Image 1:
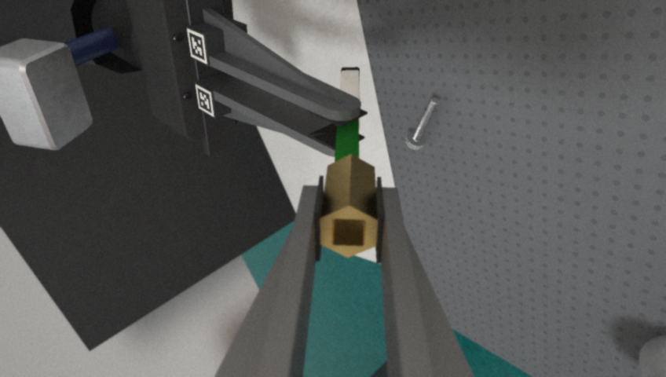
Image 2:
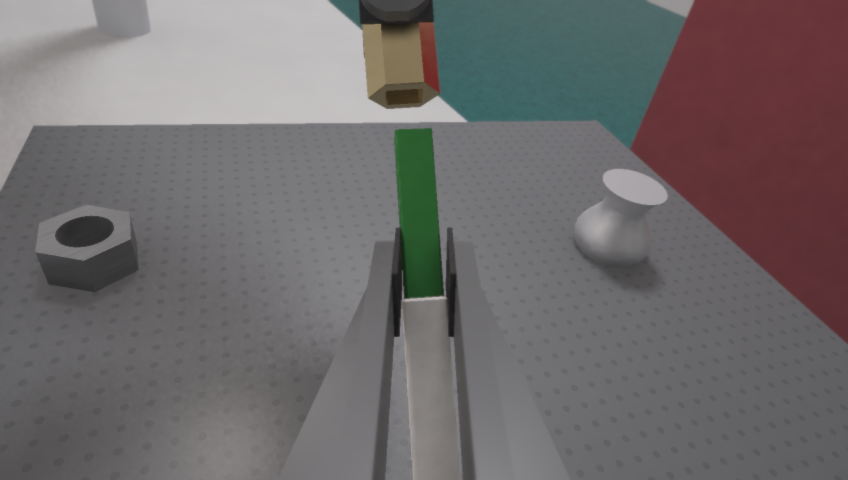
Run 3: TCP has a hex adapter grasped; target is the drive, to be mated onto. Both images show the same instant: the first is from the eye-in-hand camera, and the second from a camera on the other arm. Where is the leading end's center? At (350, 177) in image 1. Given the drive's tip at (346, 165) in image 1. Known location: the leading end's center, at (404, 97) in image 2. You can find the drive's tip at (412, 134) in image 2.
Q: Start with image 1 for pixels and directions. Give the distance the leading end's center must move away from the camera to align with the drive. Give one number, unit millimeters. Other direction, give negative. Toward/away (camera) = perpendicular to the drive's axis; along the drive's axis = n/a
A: 1.4

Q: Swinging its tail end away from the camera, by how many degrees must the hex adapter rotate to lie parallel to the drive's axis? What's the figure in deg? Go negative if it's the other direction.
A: 1.0
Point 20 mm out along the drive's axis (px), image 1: (345, 194)
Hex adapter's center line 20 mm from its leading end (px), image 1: (349, 208)
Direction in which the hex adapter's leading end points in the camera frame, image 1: [0.06, -0.53, 0.85]
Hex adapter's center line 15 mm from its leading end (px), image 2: (399, 43)
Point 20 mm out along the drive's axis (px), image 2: (407, 62)
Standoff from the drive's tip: 11.1 mm
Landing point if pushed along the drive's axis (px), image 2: (406, 137)
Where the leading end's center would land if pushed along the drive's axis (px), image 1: (351, 162)

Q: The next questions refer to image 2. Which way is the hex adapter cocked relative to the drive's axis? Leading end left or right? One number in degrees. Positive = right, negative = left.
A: 1.0

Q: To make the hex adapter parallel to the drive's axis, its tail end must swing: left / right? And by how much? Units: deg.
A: 1.0° right

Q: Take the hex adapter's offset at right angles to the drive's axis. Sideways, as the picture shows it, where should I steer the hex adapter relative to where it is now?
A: Further right

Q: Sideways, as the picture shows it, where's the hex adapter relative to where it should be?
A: Too far left
